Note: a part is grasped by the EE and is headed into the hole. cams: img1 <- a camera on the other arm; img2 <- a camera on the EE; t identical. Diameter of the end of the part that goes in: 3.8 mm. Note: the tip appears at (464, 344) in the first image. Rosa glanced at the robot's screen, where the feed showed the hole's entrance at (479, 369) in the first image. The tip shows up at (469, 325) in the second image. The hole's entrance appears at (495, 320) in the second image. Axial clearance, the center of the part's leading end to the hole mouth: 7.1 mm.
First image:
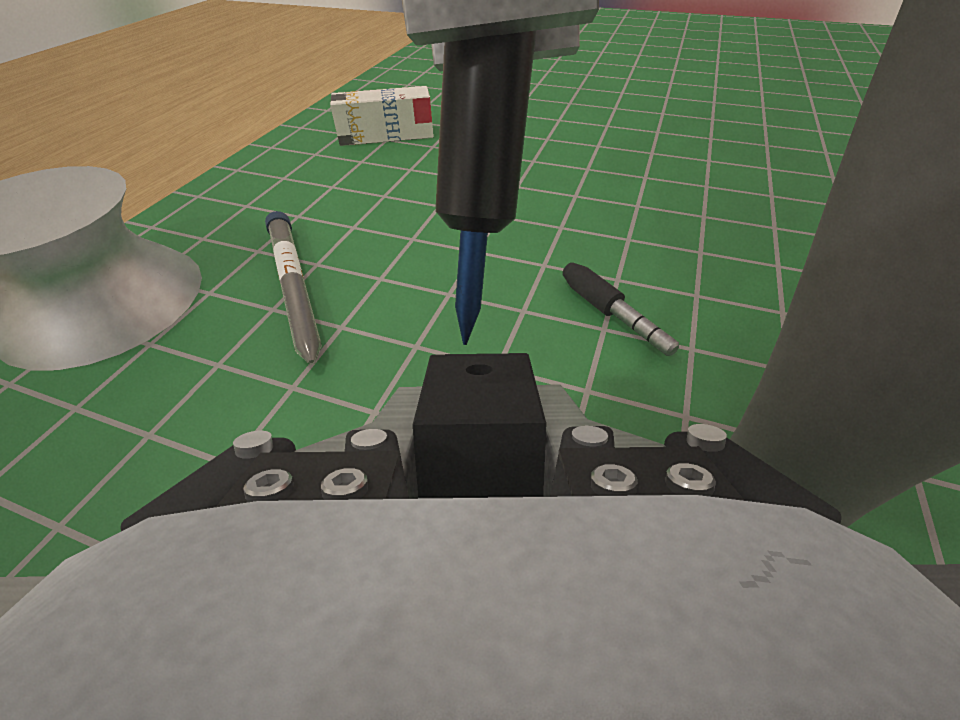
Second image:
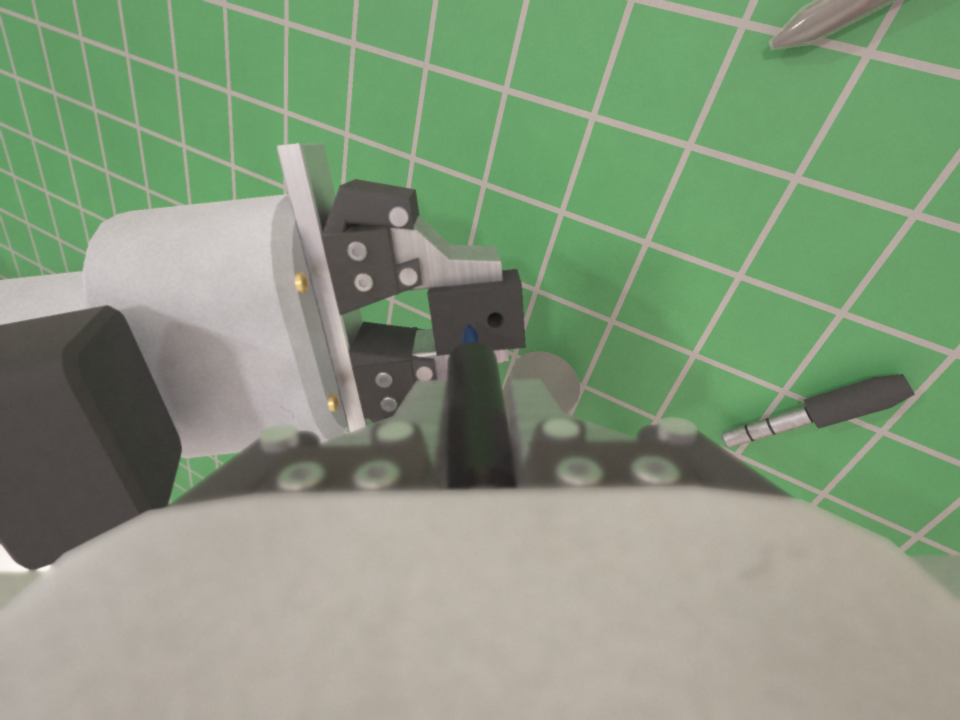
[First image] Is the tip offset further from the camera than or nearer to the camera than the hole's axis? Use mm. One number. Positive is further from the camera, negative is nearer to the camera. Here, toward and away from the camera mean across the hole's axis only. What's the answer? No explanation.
-6.7
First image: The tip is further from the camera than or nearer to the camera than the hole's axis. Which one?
Nearer
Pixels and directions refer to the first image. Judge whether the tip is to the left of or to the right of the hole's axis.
Left
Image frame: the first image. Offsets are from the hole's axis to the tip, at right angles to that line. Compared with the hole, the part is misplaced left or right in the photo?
Left
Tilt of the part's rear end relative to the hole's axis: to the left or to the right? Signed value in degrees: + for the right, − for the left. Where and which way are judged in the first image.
6
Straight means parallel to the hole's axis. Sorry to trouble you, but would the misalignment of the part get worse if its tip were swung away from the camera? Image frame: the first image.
No
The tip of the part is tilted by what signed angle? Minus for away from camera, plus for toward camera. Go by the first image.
+2°
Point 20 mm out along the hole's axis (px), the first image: (477, 250)
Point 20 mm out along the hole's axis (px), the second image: (498, 350)
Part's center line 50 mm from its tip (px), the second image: (480, 462)
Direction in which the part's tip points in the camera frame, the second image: [-0.06, -0.52, 0.86]
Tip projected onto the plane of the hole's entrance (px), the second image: (469, 315)
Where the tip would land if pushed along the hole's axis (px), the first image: (466, 387)
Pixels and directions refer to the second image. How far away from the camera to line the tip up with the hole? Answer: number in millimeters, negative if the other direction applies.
1.6
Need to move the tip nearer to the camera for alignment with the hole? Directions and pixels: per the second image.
No
